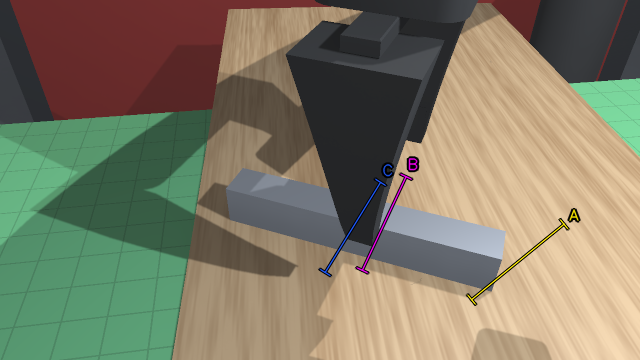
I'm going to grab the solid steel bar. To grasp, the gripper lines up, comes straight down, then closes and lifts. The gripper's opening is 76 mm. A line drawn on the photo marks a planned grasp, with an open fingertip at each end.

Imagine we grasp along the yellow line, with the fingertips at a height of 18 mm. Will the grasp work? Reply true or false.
false
